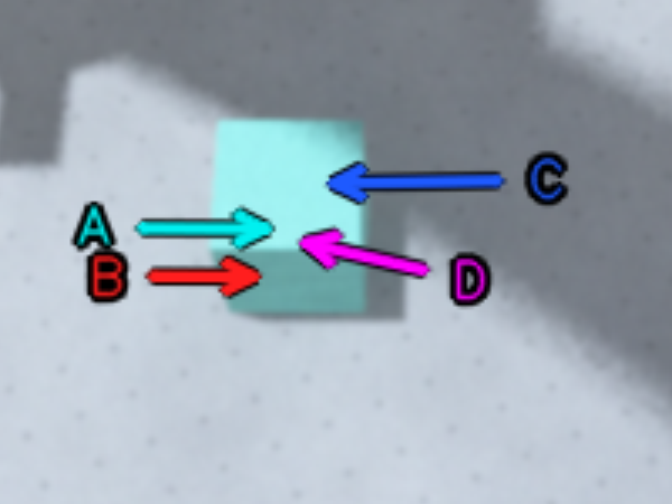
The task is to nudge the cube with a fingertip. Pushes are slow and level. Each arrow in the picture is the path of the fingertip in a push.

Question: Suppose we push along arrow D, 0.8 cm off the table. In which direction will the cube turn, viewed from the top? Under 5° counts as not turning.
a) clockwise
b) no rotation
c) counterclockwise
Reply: b
